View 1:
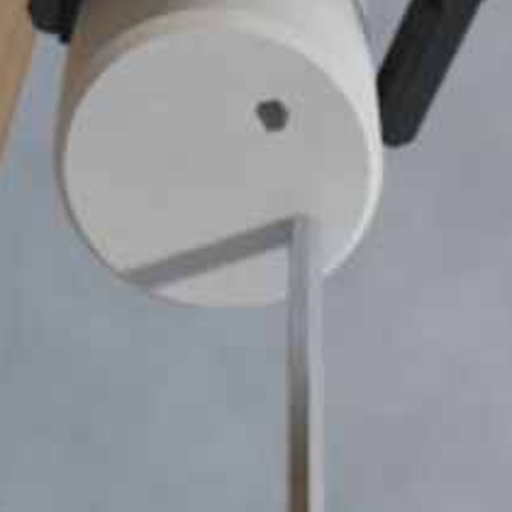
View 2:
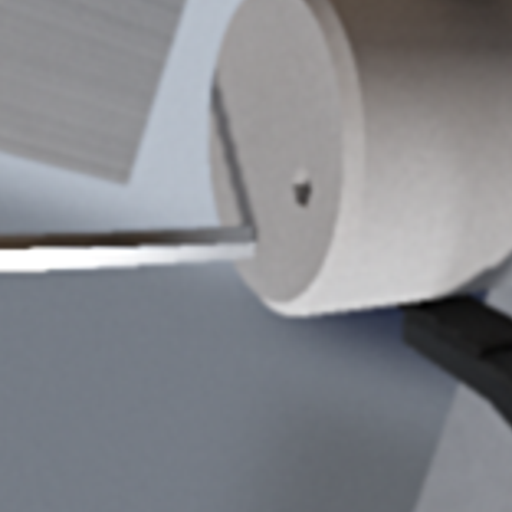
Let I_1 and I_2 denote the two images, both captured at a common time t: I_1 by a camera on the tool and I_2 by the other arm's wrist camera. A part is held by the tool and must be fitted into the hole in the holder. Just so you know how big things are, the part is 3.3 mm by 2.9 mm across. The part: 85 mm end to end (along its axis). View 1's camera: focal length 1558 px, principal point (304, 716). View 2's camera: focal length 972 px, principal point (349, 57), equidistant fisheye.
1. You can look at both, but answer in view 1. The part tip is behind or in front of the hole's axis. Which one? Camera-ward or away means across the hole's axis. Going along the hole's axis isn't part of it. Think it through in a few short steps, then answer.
View 1: tip at (304, 227), hole at (271, 116)
View 2: tip at (251, 241), hole at (302, 187)
Let g be the gap along the axis, d the offset away from view 1's camera, and s the offset to the right in view 1
s ≈ 2.8 mm
In view 1 it looks 10.1 mm out along the axis: 0.48 g + 0.88 d - 0.02 s = 10.1
In view 2 it looks 5.0 mm out along the axis: 0.89 g + 0.44 d - 0.08 s = 5.0
Solving: g = 0.2 mm, d = 11.4 mm
Answer: Behind
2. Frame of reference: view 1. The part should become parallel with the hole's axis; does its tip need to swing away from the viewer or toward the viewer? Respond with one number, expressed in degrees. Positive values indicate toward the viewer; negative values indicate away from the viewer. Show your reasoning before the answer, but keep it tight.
If it were straight, the part would be seen about 32° from end-on
It's seen about 35° from end-on
Its back end leans 35 - 32 = 3° away from the viewer, so its tip points toward the viewer
Answer: -3
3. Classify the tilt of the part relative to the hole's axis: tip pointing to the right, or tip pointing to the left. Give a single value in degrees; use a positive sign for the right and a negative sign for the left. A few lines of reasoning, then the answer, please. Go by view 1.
Tip at (304, 227)
30 mm back along its center line: (304, 436)
If it were straight, that would be at (313, 424)
The difference has a component of 9.6 px to the left
At about 11.73 px/mm, that's 9.6 / 11.73 = 0.8 mm
Its back end leans asin(0.8 / 30) = 2° that way, so its tip points to the right
Answer: 2
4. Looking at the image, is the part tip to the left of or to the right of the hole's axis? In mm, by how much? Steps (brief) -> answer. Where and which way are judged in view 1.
Tip at (304, 227), hole at (271, 116)
Gap along the axis ≈ 0.2 mm
Pushed straight in, it lands at (304, 225)
Its miss has a component of 29.5 px to the right
Scale that way ≈ 10.56 px/mm
Offset = 29.5 / 10.56 = 2.8 mm
Answer: 2.8 mm right
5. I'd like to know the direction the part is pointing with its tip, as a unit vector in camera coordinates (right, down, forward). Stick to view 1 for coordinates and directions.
[0.00, -0.79, 0.61]
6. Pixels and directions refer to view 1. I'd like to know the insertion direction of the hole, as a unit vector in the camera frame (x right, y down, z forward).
[-0.03, -0.76, 0.65]
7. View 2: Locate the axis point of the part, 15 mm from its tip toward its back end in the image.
(93, 247)
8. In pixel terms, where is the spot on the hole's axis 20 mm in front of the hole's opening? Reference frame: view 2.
(66, 197)
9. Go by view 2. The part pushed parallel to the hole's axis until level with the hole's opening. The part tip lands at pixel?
(253, 241)
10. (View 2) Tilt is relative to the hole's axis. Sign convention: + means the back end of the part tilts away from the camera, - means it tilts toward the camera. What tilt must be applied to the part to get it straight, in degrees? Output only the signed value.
-3
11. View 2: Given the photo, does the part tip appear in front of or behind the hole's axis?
Behind
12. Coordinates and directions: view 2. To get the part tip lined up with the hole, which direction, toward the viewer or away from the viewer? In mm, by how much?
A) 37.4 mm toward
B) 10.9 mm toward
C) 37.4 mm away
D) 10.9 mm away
B
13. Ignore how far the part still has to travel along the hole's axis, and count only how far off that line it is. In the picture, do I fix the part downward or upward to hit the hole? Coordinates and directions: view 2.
Fix it upward in the picture.
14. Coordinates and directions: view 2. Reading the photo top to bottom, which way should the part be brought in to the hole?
Toward the top
